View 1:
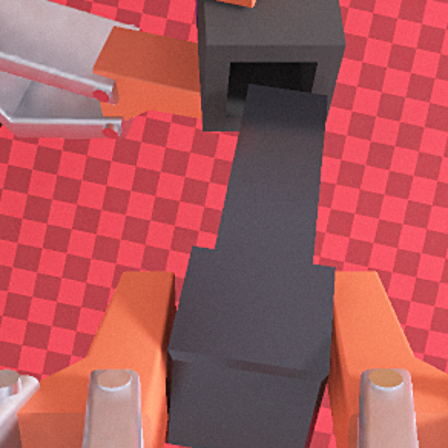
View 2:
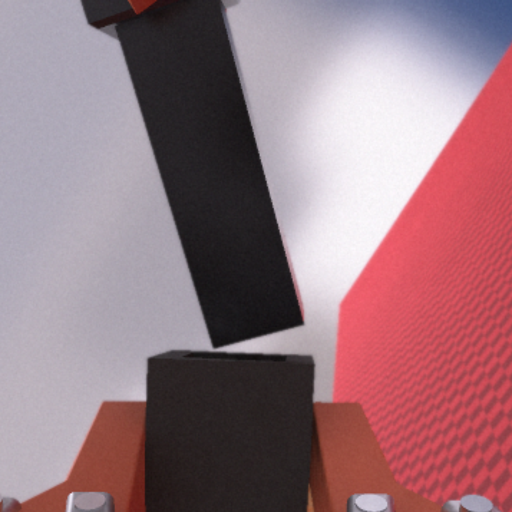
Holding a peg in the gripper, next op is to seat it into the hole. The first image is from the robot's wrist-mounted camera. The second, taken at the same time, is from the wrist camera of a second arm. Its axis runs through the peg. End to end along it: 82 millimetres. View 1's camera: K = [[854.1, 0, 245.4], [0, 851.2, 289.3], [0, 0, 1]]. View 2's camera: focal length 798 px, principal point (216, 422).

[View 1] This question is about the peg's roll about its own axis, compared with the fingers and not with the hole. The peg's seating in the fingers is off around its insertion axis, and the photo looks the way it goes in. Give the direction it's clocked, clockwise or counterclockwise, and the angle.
clockwise, 6°
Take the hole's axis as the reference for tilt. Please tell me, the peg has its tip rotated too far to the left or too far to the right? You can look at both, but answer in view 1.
Too far to the right.
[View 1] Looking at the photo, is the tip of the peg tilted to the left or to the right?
To the right.
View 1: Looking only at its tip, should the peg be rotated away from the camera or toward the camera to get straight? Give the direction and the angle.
Toward the camera, 19°
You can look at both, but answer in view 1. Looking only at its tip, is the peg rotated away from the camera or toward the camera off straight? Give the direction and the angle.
Away from the camera, 19°
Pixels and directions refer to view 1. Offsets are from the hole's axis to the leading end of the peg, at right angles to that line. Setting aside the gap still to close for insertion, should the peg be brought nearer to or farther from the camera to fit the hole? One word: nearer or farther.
nearer
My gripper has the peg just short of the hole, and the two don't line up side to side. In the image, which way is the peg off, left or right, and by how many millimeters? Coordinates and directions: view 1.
Right, 2.3 mm
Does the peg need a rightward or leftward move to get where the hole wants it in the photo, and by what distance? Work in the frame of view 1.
Leftward, 2.3 mm
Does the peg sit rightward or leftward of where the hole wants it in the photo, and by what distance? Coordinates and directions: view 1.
Rightward, 2.3 mm
